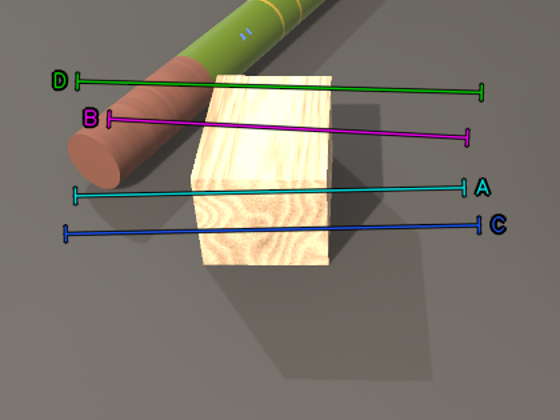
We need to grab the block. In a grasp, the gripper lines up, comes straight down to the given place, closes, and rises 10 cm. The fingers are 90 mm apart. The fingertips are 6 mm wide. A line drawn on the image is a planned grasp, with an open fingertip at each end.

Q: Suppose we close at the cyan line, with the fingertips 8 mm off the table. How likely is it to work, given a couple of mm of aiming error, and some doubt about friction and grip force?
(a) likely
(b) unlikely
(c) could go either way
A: a
